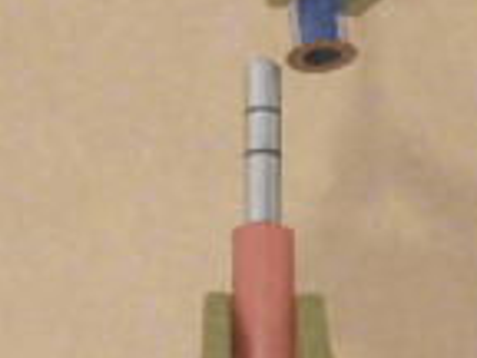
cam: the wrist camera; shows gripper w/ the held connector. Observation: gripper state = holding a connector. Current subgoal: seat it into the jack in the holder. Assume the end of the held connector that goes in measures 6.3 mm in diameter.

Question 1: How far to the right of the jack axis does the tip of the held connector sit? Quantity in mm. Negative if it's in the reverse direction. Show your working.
Leading end at [262, 64], jack at [321, 56]
Gap along the axis ≈ 0.3 mm
Pushed straight in, it lands at [262, 62]
Its miss has a component of 59.2 px to the left
Scale that way ≈ 5.89 px/mm
Offset = 59.2 / 5.89 = 10.1 mm
Answer: -10.1
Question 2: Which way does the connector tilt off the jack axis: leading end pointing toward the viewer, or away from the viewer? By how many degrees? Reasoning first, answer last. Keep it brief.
Leading end at [262, 64]
30 mm back along its center line: [262, 232]
If it were straight, that would be at [278, 232]
The difference has a component of 0.4 px toward the viewer
At about 1.87 px/mm, that's 0.4 / 1.87 = 0.2 mm
Its rear end leans asin(0.2 / 30) = 0° that way
Answer: 0 degrees
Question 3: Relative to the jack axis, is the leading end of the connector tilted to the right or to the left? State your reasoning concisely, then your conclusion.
Leading end at [262, 64]
30 mm back along its center line: [262, 232]
If it were straight, that would be at [278, 232]
The difference has a component of 16.0 px to the left
At about 6.09 px/mm, that's 16.0 / 6.09 = 2.6 mm
Its rear end leans asin(2.6 / 30) = 5° that way, so its leading end points to the right
Answer: right
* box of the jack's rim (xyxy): [302, 47, 340, 65]
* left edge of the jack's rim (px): [302, 58]
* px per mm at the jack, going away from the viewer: 2.7
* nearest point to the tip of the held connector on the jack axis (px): [321, 58]
